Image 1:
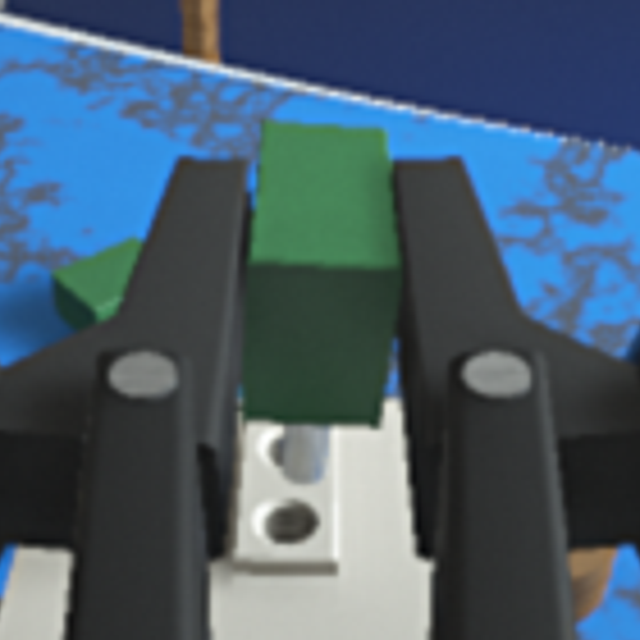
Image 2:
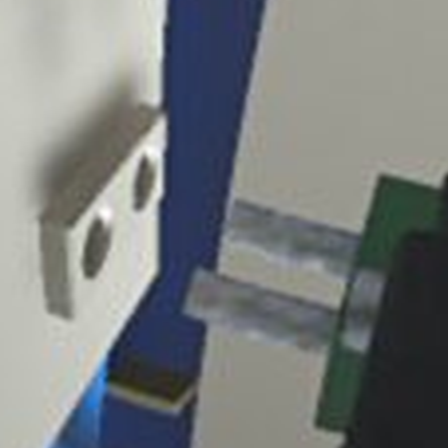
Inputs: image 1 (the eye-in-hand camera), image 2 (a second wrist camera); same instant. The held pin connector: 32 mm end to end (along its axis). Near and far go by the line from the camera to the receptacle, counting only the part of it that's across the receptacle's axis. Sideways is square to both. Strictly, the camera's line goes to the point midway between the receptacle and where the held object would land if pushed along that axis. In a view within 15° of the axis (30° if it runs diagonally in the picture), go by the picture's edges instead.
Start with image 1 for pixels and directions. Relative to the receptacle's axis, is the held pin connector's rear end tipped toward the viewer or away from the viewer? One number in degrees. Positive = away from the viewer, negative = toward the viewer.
0
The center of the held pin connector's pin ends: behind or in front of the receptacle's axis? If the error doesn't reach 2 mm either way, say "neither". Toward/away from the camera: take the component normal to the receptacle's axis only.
neither
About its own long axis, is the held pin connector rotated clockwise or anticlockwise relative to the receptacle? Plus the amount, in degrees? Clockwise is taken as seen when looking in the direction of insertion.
0 degrees
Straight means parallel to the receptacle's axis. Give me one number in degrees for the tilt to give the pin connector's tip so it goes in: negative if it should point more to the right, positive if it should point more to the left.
-4°
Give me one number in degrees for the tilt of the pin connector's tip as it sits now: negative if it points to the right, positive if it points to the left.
+4°
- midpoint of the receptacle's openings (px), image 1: (287,482)
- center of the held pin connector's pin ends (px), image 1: (304,430)
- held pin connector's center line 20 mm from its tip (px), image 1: (316,288)
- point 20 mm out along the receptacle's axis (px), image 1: (284,355)
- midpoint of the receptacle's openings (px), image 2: (122,210)
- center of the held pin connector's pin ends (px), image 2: (212,254)
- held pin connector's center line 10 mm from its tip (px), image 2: (318,285)
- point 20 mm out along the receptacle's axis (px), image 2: (331,265)
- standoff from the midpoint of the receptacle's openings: 0.0091 m
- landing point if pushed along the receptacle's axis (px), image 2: (121,227)
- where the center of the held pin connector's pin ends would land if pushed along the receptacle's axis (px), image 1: (304,484)
